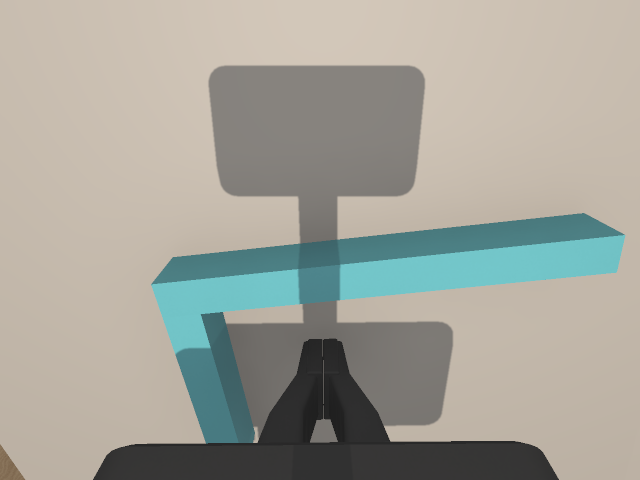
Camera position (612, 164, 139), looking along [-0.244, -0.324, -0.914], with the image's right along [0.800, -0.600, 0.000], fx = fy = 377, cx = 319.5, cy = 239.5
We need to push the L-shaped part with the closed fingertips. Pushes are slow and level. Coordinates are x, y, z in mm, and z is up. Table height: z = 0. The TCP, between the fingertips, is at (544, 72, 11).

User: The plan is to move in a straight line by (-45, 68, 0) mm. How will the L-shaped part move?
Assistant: It slides, and turns clockwise by about 10° (seen from above).

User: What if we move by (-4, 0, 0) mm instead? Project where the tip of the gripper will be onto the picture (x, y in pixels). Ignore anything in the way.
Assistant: (315, 365)

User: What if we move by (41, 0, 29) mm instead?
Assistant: (420, 364)
